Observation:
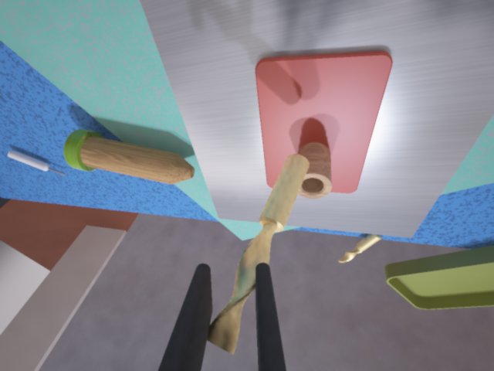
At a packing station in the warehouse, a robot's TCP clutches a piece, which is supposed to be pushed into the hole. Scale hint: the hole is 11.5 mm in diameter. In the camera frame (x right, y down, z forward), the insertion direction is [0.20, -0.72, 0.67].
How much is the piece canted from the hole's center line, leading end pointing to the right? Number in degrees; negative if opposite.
14

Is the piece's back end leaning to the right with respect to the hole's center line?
no

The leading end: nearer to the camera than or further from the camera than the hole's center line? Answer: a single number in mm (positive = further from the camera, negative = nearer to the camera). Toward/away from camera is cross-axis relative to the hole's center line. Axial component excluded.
-20.1

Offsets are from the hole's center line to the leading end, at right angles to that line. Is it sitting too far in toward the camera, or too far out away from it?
Too far in toward the camera

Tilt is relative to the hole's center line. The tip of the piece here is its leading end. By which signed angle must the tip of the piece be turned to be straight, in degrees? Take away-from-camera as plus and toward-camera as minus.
+10°

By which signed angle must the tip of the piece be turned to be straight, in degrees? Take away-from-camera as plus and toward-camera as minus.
+10°

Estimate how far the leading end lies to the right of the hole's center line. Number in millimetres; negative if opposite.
-7.5

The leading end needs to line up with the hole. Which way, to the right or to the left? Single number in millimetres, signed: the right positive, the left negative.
7.5
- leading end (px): x=298, y=160
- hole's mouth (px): x=312, y=186
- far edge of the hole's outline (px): x=311, y=194
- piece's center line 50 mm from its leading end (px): x=255, y=260
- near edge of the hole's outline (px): x=313, y=179
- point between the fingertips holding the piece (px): x=233, y=288
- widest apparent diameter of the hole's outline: 23 px
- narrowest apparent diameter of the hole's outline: 15 px
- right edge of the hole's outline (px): x=323, y=187
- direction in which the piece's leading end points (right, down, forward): [0.41, -0.79, 0.46]
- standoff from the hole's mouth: 2.8 mm
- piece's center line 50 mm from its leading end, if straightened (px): x=288, y=260
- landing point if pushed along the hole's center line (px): x=299, y=156
